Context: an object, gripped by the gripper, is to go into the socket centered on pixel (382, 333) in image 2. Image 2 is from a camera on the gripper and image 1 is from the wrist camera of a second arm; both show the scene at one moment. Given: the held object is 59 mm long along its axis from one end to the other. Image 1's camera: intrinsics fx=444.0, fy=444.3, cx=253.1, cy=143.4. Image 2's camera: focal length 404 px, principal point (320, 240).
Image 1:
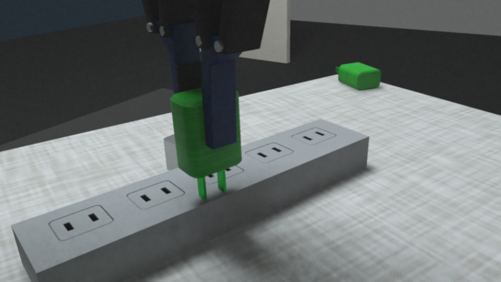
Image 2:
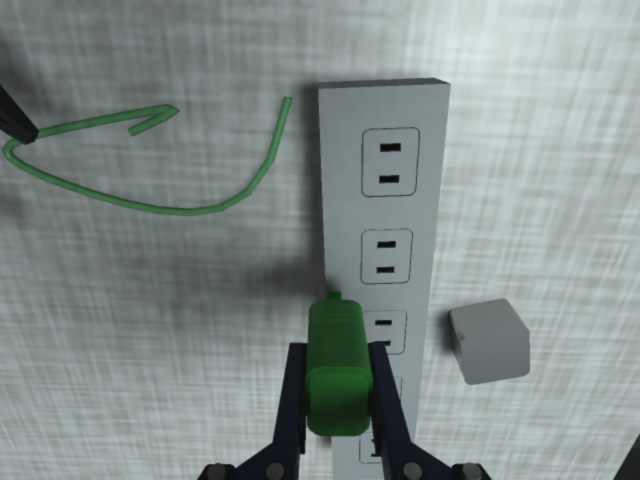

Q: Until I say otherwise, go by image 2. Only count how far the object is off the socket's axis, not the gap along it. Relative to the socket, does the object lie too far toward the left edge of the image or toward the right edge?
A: It lies too far toward the left edge.

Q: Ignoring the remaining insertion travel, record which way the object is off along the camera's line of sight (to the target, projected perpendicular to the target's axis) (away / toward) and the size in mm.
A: Toward, 21.5 mm

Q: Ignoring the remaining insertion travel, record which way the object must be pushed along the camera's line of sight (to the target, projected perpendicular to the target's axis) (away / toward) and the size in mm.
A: Away, 21.5 mm
